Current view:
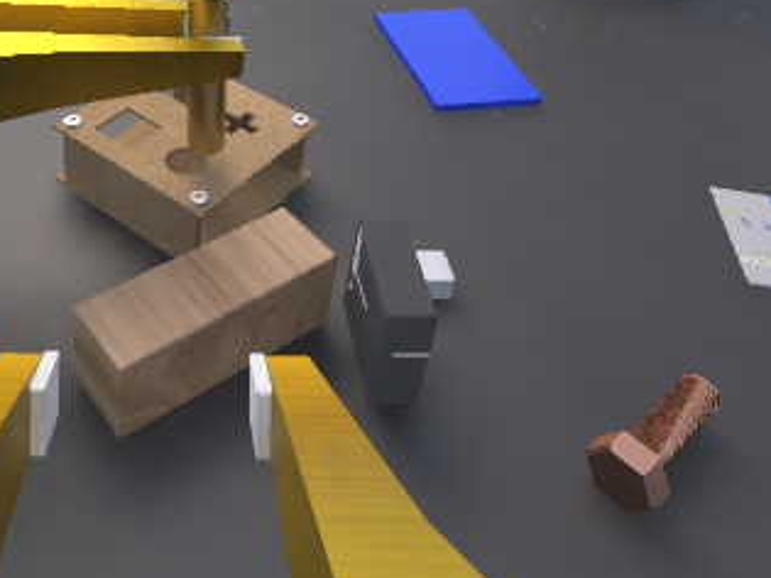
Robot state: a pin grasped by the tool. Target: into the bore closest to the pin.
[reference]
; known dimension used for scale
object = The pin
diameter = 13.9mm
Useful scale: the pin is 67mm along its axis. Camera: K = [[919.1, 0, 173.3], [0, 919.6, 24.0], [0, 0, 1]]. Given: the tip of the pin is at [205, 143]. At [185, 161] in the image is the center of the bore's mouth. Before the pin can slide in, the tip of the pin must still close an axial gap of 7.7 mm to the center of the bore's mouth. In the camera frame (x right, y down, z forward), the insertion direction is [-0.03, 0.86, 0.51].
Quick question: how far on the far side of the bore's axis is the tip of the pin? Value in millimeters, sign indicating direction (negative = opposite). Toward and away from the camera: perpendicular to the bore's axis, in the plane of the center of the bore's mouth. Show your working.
Bottom at [205, 143], bore at [185, 161]
Gap along the axis ≈ 7.7 mm
Pushed straight in, it lands at [204, 159]
Its miss has a component of 2.4 px away from the camera
Scale that way ≈ 1.72 px/mm
Offset = 2.4 / 1.72 = 1.4 mm
=> 1.4

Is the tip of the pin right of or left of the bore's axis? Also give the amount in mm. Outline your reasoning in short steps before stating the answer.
Bottom at [205, 143], bore at [185, 161]
Gap along the axis ≈ 7.7 mm
Pushed straight in, it lands at [204, 159]
Its miss has a component of 18.9 px right
Scale that way ≈ 2.69 px/mm
Offset = 18.9 / 2.69 = 7.0 mm
=> right, 7.0 mm

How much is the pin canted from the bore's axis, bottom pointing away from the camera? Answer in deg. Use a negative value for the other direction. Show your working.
If it were straight, the pin would be seen about 52° from end-on
It's seen about 50° from end-on
Its tail end leans 52 - 50 = 2° towards the camera, so its bottom points away from the camera
=> 2

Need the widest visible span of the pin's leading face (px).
38 px

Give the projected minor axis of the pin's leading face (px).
24 px

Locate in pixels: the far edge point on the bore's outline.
[186, 148]

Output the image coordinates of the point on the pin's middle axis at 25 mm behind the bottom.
[206, 88]

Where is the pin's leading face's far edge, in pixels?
[206, 131]

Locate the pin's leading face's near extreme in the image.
[205, 155]

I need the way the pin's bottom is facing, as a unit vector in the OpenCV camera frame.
[0.01, 0.84, 0.54]

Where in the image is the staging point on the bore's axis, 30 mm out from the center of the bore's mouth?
[189, 95]

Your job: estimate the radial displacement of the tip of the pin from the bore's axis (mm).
7.2 mm
